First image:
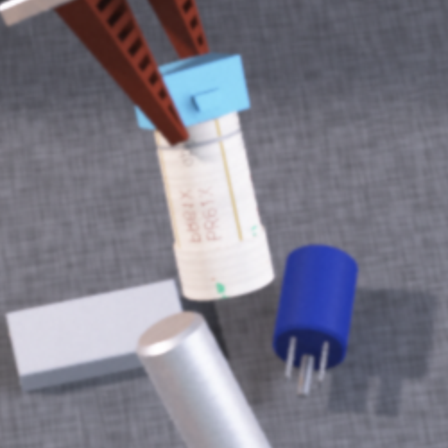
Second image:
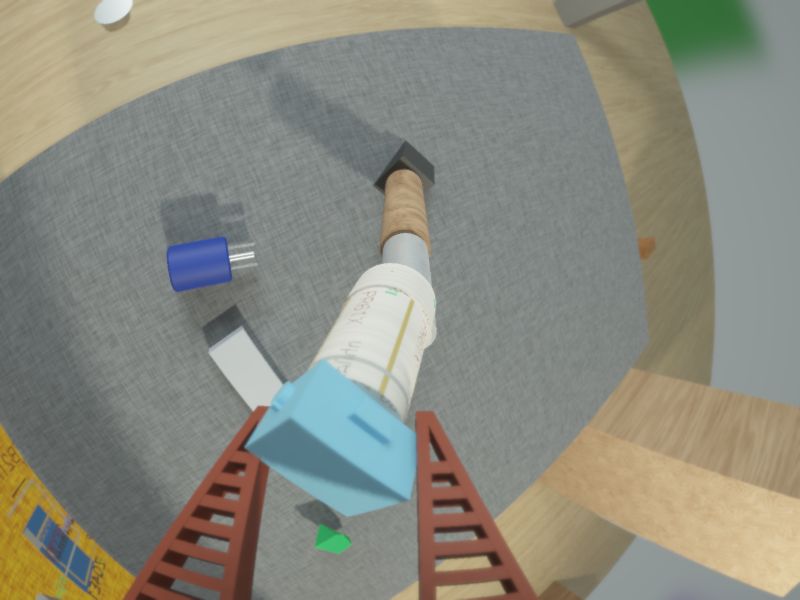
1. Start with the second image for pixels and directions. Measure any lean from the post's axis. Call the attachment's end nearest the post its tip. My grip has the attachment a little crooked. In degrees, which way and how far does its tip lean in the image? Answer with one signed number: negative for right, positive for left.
-11°

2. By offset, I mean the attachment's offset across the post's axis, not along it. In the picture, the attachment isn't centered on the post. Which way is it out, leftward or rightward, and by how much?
Leftward, 5 mm

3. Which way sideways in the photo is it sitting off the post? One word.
left

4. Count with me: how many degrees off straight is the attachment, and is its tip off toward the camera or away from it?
12 degrees, away from the camera.

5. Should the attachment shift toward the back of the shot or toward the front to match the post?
Toward the back
